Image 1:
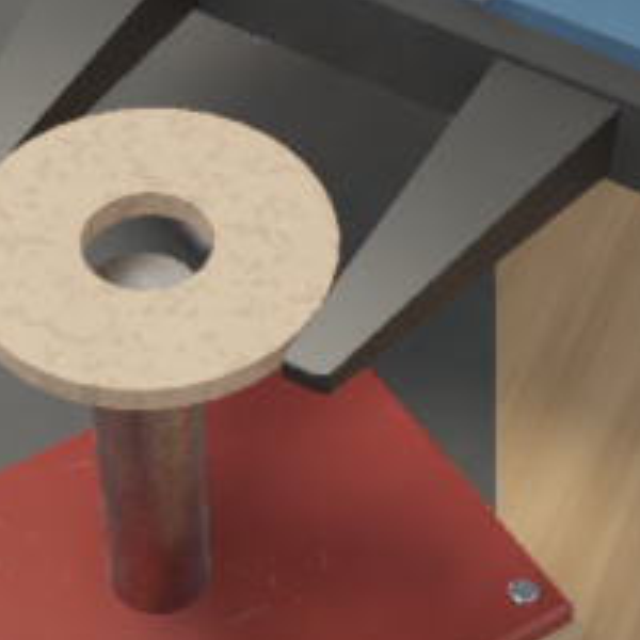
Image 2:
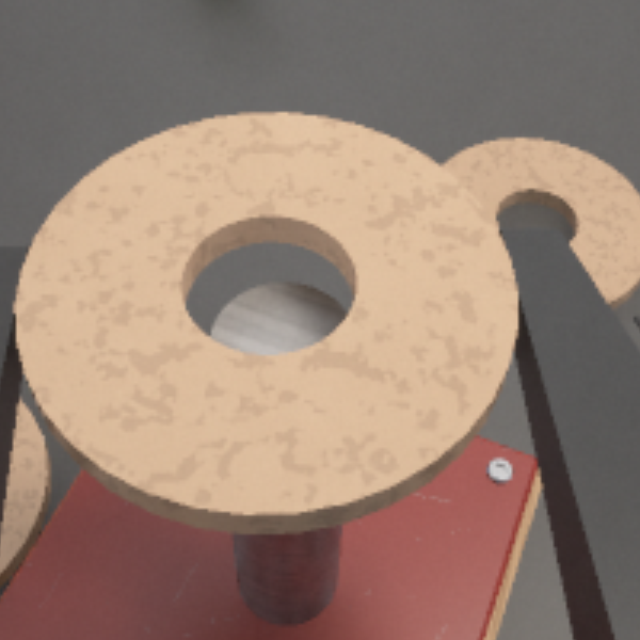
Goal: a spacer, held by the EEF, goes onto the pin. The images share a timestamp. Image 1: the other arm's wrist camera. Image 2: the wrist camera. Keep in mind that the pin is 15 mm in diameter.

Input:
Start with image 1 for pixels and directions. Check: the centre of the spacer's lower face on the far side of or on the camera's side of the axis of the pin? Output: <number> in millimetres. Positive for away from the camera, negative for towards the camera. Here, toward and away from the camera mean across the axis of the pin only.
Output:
-0.4
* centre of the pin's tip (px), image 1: [140, 296]
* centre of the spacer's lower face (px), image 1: [148, 262]
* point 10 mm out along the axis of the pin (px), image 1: [137, 241]
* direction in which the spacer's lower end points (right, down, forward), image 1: [0.00, 0.66, 0.75]
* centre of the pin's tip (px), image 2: [283, 340]
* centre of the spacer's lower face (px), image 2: [270, 307]
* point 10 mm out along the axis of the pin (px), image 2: [282, 280]
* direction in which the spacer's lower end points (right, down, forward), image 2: [-0.03, 0.65, 0.76]
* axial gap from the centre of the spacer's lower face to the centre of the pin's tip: 6.4 mm
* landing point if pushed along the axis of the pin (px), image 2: [271, 344]
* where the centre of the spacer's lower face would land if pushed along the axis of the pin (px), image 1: [150, 297]

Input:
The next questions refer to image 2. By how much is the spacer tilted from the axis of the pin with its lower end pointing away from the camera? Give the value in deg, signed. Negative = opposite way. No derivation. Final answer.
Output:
0
